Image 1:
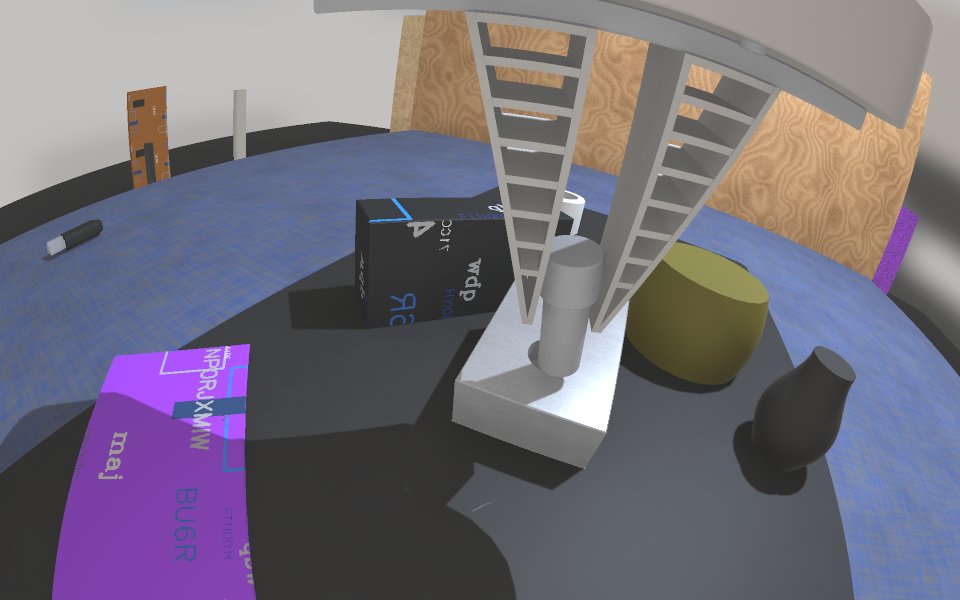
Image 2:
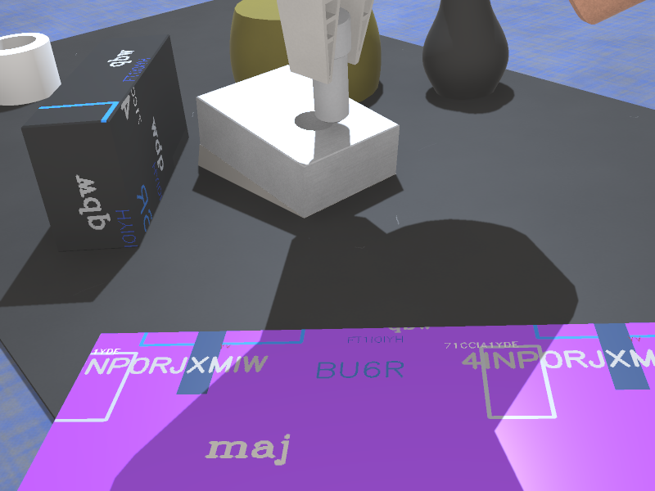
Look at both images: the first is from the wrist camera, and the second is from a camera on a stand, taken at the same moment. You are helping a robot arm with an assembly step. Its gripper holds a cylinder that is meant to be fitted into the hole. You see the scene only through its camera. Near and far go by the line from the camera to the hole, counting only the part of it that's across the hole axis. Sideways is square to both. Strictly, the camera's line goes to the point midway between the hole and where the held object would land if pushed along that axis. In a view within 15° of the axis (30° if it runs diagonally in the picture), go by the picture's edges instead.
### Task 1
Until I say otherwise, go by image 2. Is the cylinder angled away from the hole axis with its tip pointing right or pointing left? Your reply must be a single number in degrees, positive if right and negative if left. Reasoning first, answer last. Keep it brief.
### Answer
Tip at (332, 116)
10 mm back along its center line: (331, 94)
If it were straight, that would be at (332, 93)
The difference has a component of 1.6 px left
At about 2.59 px/mm, that's 1.6 / 2.59 = 0.6 mm
Its tail end leans asin(0.6 / 10) = 3° that way, so its tip points right
=> 3
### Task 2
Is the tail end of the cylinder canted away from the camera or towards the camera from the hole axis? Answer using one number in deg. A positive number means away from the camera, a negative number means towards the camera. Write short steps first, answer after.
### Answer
If it were straight, the cylinder would be seen about 61° from end-on
It's seen about 55° from end-on
Its tail end leans 61 - 55 = 6° towards the camera, so its tip points away from the camera
=> -6
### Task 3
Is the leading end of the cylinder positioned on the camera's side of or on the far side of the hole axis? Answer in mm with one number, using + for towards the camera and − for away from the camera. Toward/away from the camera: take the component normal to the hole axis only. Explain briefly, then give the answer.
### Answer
Image 2: tip at (332, 116), hole at (314, 120)
Image 1: tip at (558, 365), hole at (550, 355)
Let g be the gap along the axis, d the offset away from image 2's camera, and s the offset to the right in image 2
s ≈ 7.2 mm
In image 2 it looks 1.8 mm out along the axis: 0.87 g + 0.48 d - 0.01 s = 1.8
In image 1 it looks 3.4 mm across the axis (right is positive): 0.69 d + 0.73 s = 3.4
Solving: g = 3.6 mm, d = -2.7 mm
=> 2.7
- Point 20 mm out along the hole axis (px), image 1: (563, 311)
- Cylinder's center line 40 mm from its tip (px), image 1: (572, 260)
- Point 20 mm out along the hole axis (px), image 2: (314, 74)
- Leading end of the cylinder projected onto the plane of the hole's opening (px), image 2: (332, 124)
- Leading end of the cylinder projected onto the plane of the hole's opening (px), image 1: (555, 372)
